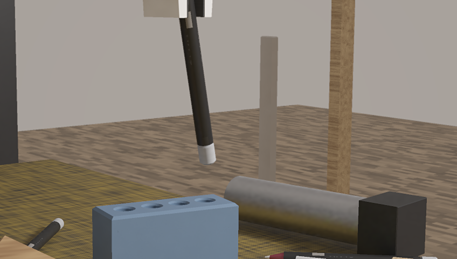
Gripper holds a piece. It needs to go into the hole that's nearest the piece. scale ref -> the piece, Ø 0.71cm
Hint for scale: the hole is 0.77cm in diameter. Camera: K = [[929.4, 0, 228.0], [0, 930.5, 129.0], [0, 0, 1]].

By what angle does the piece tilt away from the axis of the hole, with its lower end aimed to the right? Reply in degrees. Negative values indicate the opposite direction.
8
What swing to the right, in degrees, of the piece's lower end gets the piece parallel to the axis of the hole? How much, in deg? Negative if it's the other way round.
-8
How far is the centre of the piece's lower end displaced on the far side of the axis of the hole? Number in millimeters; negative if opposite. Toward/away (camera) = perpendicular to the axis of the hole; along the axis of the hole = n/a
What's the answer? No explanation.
1.8
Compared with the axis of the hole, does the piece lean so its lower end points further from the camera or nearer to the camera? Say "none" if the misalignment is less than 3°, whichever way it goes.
Further
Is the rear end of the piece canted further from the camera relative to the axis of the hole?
No
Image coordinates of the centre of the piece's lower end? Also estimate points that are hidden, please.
(208, 162)
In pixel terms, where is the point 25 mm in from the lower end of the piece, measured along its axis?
(200, 109)
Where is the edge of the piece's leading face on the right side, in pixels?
(213, 162)
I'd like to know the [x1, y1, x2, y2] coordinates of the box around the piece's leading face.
[202, 160, 213, 165]
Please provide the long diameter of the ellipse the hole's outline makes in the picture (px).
18 px
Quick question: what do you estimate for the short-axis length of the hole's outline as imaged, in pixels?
4 px
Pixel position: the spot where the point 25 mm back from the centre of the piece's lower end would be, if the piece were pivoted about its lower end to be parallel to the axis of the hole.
(208, 105)
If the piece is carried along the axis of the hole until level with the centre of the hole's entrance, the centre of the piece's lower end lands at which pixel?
(207, 199)
